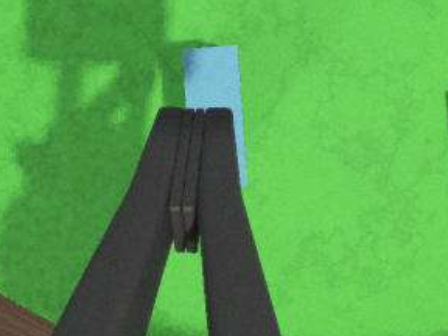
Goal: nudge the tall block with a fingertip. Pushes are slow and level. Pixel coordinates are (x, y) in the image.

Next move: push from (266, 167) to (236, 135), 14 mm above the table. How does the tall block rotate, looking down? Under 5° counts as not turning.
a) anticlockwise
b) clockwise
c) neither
b
